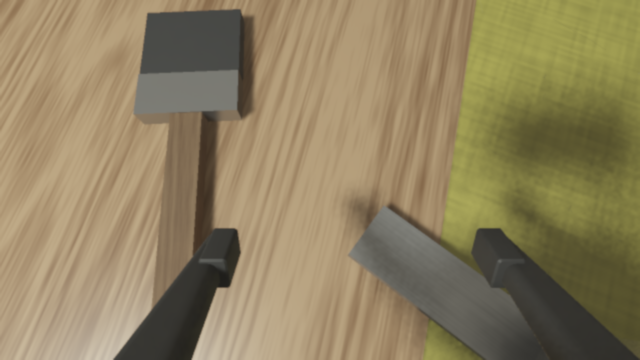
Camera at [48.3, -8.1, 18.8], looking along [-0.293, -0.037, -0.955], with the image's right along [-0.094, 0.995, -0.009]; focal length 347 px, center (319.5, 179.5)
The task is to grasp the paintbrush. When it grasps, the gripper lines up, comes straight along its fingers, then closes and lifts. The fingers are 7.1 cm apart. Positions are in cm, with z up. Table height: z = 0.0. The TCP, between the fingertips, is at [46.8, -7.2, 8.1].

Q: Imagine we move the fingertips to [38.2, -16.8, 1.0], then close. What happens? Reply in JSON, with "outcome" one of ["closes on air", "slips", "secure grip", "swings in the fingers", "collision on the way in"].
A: {"outcome": "secure grip"}

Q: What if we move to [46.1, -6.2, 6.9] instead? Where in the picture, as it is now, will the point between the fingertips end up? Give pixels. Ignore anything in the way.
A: [384, 227]

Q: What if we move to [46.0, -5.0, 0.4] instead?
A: [387, 247]

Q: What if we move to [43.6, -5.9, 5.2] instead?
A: [387, 173]

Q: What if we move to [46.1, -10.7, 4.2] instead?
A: [267, 227]

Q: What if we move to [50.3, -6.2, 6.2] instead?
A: [377, 359]

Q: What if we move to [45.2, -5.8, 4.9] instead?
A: [386, 213]

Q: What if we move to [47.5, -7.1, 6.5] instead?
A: [353, 267]
